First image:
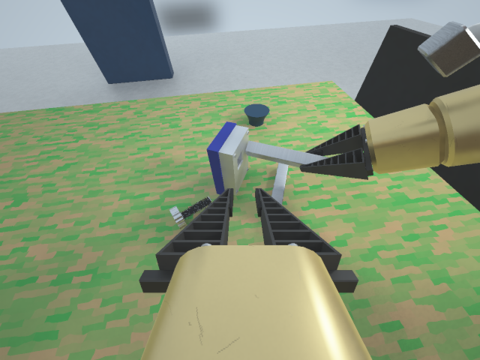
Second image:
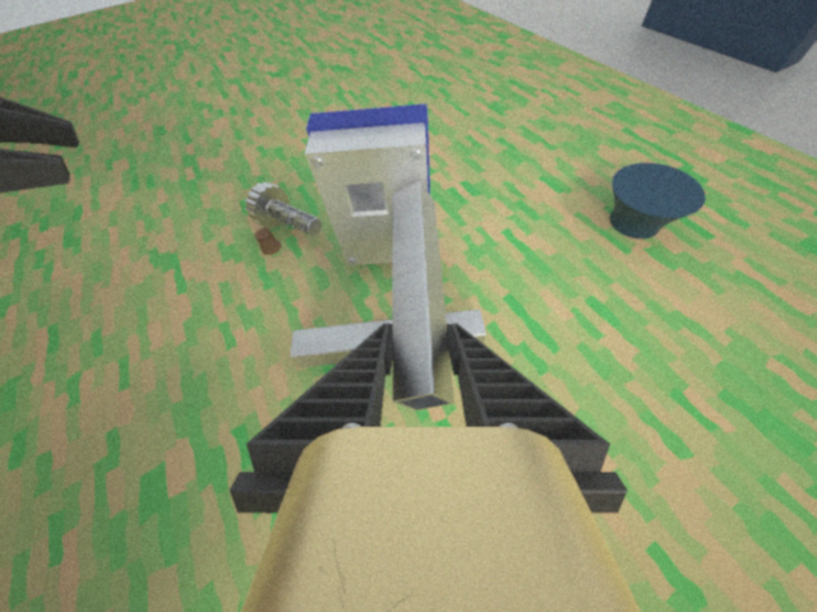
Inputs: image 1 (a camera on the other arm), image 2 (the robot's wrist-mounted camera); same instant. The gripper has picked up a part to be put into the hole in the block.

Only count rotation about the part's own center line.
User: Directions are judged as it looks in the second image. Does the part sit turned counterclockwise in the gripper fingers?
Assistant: Yes

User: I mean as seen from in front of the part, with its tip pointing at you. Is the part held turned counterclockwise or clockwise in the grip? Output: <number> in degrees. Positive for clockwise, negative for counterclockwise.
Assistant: 31.7

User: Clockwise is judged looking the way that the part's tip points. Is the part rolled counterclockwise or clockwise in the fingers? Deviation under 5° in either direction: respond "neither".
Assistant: Counterclockwise

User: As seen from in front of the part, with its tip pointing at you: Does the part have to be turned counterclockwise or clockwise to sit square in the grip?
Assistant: Counterclockwise

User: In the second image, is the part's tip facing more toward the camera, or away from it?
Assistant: Away
